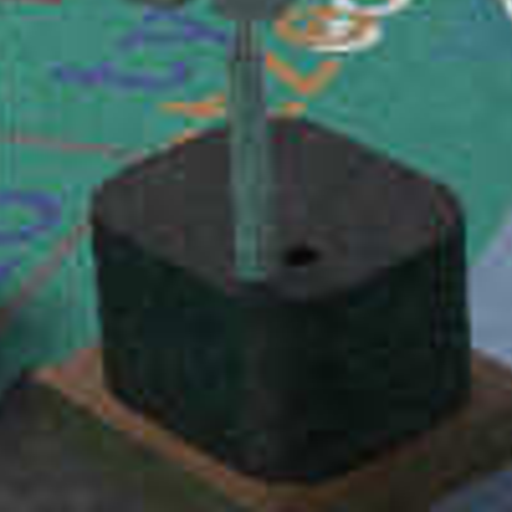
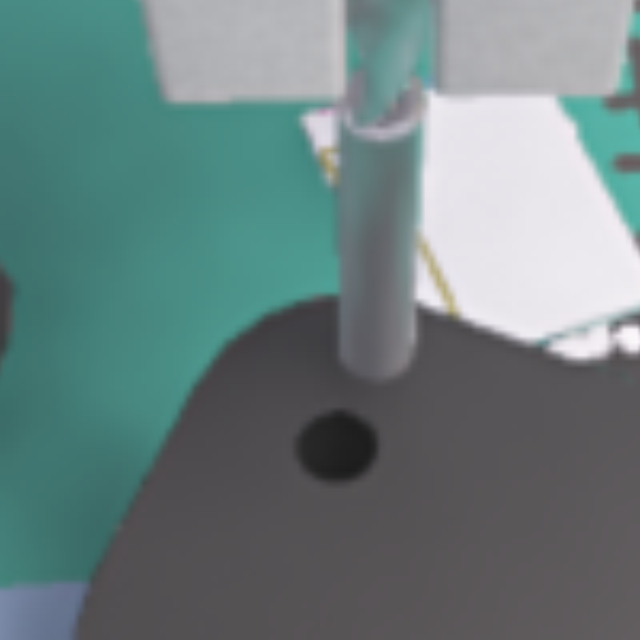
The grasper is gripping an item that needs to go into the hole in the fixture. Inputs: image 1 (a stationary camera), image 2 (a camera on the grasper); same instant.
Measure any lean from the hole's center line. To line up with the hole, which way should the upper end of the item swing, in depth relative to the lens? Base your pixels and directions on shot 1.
Toward the lens

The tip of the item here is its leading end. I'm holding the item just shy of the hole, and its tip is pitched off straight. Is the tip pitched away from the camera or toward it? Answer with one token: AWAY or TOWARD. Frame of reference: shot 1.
TOWARD

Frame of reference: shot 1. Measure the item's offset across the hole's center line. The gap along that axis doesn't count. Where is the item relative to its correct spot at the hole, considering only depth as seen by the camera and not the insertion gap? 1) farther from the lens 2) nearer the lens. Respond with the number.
2

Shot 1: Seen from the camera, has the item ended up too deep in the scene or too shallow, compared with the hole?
Too shallow

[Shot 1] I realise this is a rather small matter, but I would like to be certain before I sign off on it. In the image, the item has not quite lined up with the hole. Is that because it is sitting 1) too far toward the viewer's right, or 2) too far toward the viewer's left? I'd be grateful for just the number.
2

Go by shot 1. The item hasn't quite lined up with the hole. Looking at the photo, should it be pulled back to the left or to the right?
It should be pulled back to the right.
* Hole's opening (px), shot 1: (300, 255)
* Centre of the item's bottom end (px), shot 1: (258, 276)
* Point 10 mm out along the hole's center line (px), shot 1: (297, 192)
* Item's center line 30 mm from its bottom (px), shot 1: (246, 77)
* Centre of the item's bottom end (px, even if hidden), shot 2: (376, 349)
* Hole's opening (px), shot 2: (336, 445)
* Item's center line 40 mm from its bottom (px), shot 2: (383, 35)
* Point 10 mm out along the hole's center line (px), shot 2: (332, 376)
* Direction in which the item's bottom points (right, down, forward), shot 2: [-0.02, 0.53, 0.85]
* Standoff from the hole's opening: 0.3 mm
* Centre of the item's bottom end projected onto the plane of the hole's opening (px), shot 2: (376, 351)
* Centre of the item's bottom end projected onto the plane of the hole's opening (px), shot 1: (258, 278)

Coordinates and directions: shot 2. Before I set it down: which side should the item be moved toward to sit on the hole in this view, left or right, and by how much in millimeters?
Left, 3.1 millimeters

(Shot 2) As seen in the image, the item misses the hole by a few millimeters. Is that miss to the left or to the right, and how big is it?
To the right, 3.1 mm
